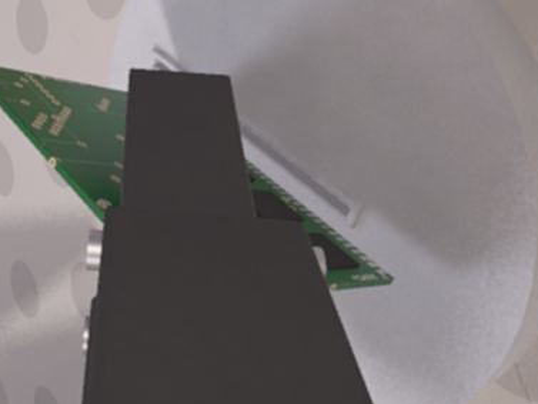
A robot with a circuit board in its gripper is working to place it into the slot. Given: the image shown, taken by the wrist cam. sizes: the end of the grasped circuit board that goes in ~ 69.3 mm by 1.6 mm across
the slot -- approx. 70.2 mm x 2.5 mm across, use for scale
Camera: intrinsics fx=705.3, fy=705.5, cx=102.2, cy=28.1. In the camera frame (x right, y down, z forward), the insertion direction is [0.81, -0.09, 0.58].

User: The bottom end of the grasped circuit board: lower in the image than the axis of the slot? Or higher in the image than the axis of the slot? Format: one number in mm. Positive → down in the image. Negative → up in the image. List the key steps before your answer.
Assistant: Leading end at (266, 179), slot at (236, 126)
Gap along the axis ≈ 6.7 mm
Pushed straight in, it lands at (285, 173)
Its miss has a component of 57.4 px down in the image
Scale that way ≈ 4.18 px/mm
Offset = 57.4 / 4.18 = 13.7 mm
=> 13.7
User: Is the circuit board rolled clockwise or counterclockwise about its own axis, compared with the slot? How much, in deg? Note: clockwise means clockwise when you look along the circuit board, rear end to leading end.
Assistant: counterclockwise, 1 deg
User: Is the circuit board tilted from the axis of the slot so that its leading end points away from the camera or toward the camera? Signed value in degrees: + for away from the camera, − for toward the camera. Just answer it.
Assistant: 13
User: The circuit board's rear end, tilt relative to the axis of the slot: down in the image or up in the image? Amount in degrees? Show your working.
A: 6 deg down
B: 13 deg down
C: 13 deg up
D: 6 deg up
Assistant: Leading end at (266, 179)
50 mm back along its center line: (115, 164)
If it were straight, that would be at (89, 235)
The difference has a component of 61.4 px up in the image
At about 5.48 px/mm, that's 61.4 / 5.48 = 11.2 mm
Its rear end leans asin(11.2 / 50) = 13° that way, so its leading end points down in the image
=> C
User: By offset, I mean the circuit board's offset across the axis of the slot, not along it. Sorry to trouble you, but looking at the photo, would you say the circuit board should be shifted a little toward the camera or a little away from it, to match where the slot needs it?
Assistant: away
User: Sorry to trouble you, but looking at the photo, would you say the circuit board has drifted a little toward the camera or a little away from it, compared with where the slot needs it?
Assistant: toward
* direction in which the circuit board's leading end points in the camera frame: [0.71, 0.20, 0.67]
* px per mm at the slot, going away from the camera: 2.8
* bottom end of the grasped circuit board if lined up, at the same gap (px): (218, 131)
